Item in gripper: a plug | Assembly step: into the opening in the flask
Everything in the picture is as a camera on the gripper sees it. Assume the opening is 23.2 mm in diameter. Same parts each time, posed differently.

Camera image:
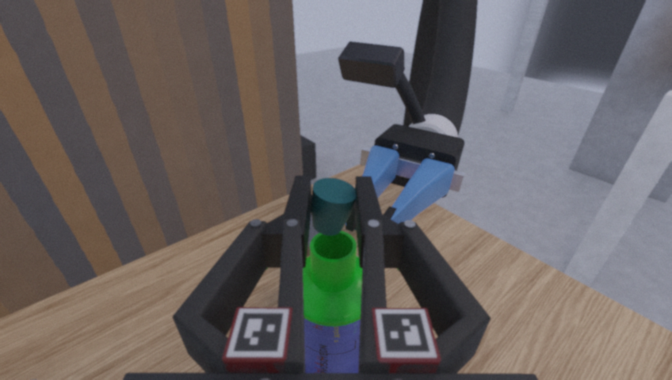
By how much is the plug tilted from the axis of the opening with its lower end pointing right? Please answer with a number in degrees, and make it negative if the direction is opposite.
-10.0
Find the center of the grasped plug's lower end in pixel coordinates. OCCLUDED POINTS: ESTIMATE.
(327, 225)
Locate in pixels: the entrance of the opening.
(333, 244)
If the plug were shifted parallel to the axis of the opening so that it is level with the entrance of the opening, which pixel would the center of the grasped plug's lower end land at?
(327, 242)
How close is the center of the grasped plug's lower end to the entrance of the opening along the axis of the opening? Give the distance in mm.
13.2 mm

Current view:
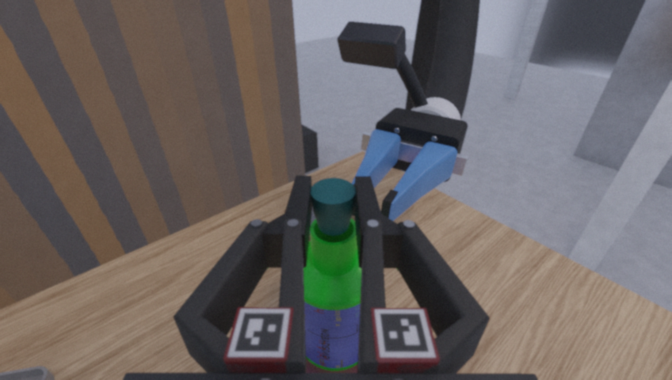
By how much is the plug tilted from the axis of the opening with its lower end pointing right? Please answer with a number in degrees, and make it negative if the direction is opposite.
-0.1
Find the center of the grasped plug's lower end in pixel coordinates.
(333, 225)
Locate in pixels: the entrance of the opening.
(333, 228)
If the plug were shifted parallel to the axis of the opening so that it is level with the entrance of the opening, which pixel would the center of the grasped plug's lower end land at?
(333, 228)
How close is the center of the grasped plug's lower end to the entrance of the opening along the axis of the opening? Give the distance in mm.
2.5 mm

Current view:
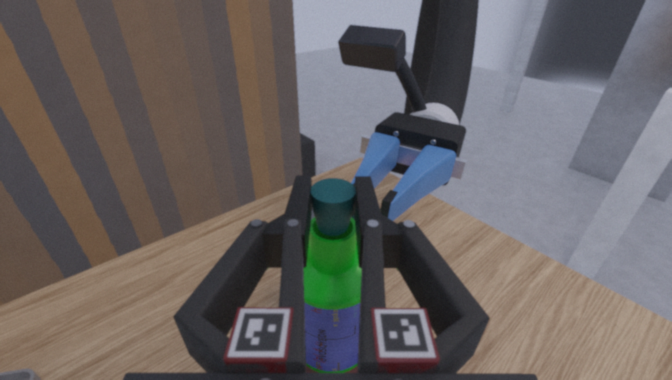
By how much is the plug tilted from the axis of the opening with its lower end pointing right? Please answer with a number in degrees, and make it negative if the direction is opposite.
0.0
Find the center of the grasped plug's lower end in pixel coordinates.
(332, 225)
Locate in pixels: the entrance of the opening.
(332, 226)
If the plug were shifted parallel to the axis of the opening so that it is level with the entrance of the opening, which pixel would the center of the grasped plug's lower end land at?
(332, 226)
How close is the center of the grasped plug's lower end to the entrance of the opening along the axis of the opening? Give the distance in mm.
0.5 mm

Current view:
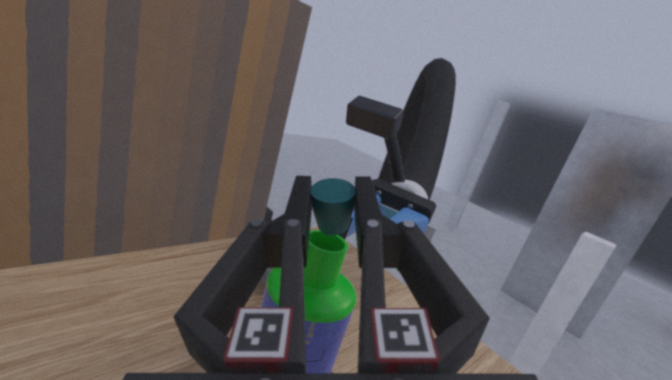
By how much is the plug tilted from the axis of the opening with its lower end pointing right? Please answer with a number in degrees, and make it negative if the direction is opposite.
12.6
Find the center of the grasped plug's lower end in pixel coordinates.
(332, 225)
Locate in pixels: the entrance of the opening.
(326, 240)
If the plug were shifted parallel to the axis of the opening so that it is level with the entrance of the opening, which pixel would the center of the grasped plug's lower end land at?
(326, 247)
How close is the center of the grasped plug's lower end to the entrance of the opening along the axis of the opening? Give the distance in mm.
14.6 mm

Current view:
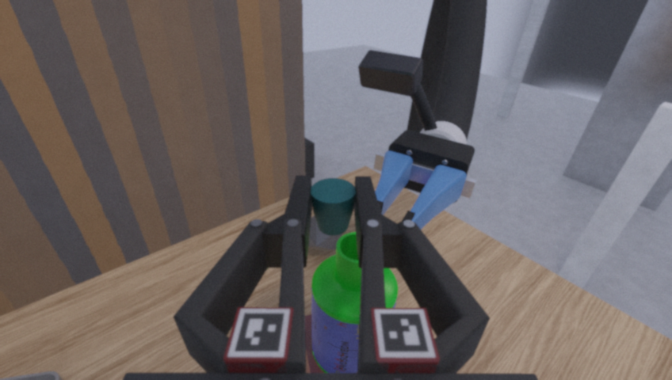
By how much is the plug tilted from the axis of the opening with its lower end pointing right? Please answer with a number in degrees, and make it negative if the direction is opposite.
2.0
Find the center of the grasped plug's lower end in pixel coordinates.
(333, 225)
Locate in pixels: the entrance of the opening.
(358, 246)
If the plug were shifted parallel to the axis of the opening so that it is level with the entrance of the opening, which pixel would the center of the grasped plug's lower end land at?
(332, 251)
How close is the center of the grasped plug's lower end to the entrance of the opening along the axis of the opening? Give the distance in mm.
20.1 mm

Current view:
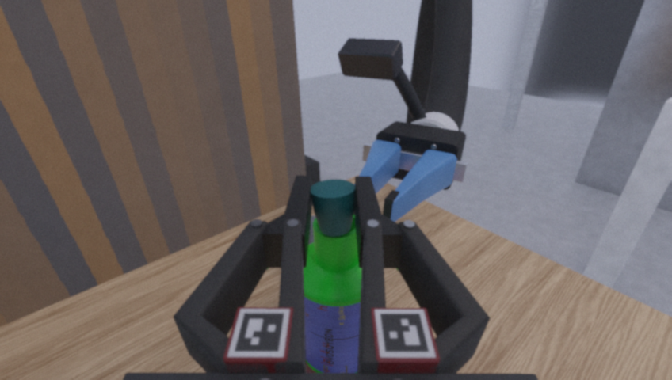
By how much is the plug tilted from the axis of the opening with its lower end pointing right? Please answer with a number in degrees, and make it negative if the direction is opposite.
2.2
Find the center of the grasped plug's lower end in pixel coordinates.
(335, 227)
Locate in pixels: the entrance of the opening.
(336, 223)
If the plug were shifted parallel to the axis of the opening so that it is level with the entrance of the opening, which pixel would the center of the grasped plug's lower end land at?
(335, 230)
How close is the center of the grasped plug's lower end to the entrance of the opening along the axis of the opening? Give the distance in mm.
1.8 mm

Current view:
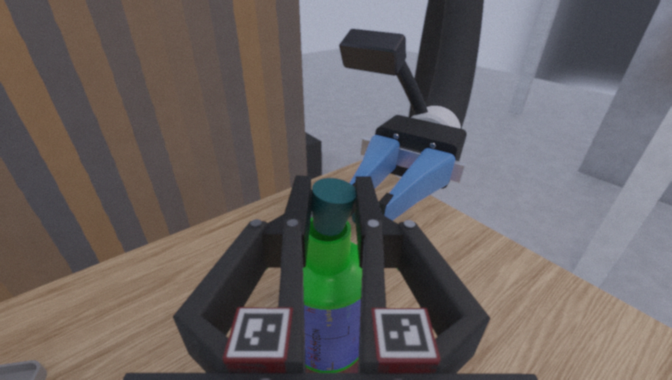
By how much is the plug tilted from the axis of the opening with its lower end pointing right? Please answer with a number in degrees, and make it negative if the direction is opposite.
-7.8
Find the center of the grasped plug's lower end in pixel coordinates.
(328, 225)
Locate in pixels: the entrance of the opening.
(327, 227)
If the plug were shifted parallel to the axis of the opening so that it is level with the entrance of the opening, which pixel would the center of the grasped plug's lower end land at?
(328, 230)
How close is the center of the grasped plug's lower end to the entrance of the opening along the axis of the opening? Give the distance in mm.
3.7 mm

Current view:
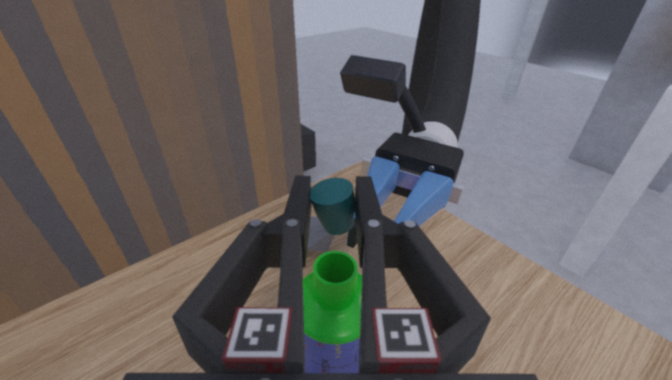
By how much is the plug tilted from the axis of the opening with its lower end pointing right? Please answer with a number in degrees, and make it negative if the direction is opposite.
10.3
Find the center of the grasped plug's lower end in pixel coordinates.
(338, 224)
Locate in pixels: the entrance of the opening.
(335, 267)
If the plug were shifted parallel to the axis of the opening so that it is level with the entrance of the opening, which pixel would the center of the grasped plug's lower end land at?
(337, 259)
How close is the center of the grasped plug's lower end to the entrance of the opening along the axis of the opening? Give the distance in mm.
29.7 mm
